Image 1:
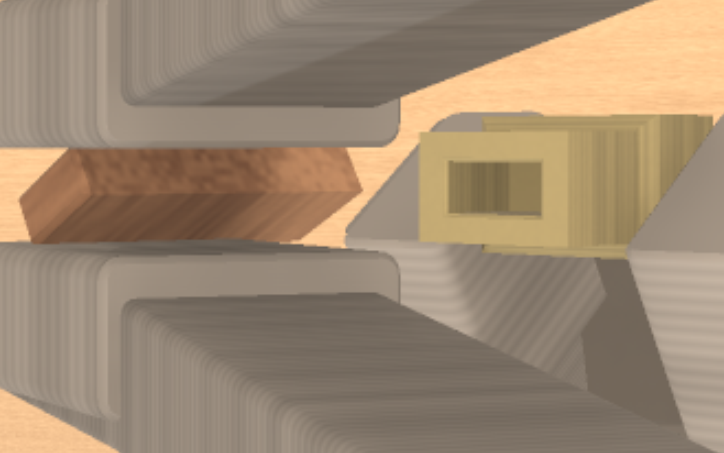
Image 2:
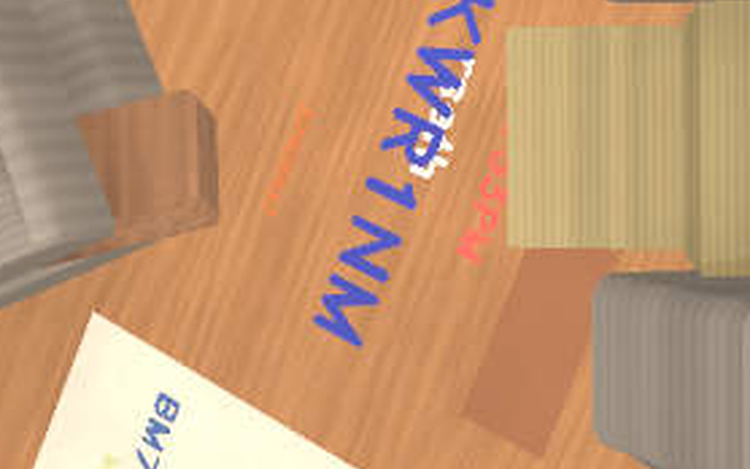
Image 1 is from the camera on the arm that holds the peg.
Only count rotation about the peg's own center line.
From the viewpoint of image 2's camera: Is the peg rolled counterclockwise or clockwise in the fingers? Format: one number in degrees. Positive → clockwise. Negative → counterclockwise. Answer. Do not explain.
+29
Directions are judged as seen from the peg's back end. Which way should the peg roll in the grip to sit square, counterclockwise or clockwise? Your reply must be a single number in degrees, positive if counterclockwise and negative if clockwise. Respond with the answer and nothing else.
-29
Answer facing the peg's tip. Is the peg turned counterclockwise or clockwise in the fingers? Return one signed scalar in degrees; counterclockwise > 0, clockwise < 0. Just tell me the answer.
-29
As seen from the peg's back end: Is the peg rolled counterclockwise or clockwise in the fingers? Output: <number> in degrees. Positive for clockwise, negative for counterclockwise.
-29
